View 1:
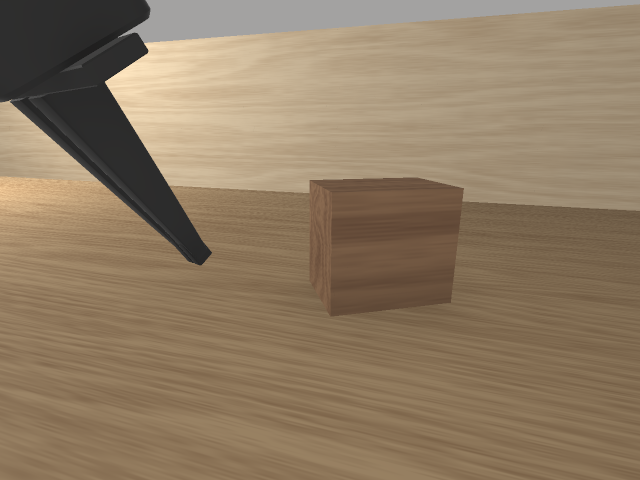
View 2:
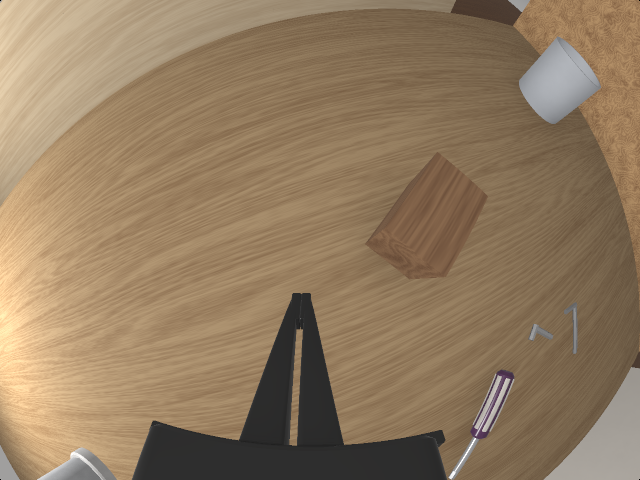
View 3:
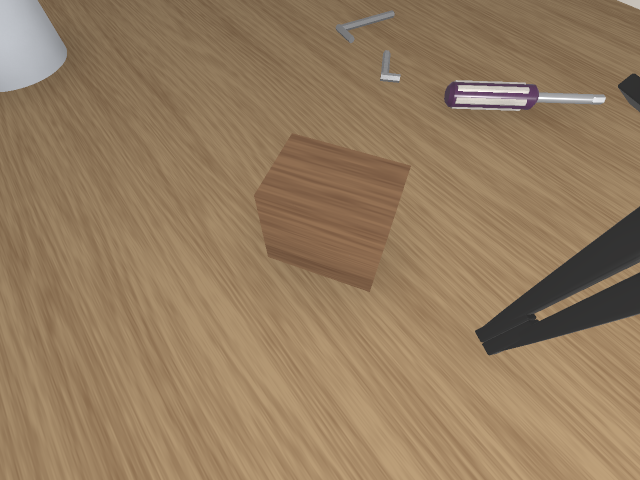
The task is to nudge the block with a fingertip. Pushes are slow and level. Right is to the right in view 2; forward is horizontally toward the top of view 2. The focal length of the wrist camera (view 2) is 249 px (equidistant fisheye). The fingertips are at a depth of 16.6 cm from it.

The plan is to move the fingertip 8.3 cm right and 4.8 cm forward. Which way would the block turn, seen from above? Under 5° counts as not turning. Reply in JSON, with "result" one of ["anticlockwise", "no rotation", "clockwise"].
{"result": "no rotation"}
